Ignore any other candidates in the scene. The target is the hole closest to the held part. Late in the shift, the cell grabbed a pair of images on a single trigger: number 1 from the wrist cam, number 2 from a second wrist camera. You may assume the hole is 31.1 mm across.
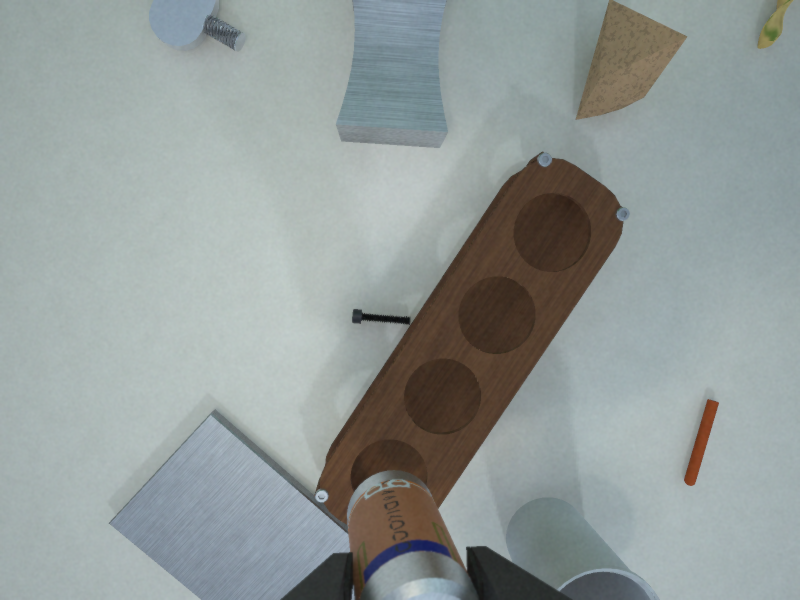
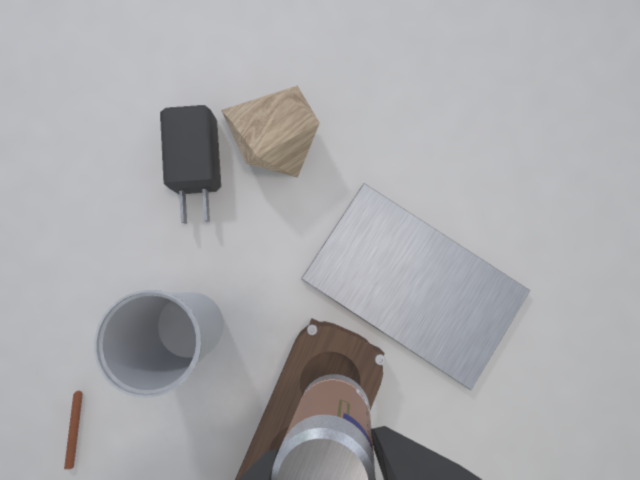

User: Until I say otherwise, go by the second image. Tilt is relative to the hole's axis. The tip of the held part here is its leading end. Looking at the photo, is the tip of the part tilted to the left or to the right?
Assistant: To the right.
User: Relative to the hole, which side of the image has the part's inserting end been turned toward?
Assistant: Right
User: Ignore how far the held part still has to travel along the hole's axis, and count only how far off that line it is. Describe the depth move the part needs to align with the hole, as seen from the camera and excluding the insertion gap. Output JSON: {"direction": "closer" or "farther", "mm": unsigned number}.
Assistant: {"direction": "closer", "mm": 2.4}
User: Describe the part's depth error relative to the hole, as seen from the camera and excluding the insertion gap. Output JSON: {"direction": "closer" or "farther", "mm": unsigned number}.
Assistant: {"direction": "farther", "mm": 2.4}
